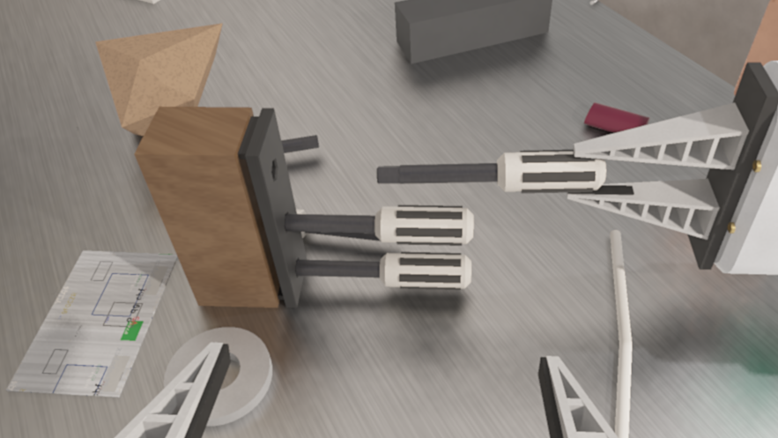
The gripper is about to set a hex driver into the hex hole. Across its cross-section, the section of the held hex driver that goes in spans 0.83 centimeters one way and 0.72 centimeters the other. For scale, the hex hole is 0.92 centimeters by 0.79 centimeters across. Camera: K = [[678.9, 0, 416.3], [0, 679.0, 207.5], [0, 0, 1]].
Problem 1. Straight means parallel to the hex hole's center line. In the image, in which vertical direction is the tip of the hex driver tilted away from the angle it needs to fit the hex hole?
Down
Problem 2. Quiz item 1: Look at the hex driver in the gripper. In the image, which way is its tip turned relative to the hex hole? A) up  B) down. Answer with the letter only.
B
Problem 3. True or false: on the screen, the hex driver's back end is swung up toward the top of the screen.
True
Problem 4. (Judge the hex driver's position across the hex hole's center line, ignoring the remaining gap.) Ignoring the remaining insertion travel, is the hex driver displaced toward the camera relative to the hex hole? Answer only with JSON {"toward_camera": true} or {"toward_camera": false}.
{"toward_camera": false}
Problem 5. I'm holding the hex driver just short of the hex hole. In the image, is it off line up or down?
down
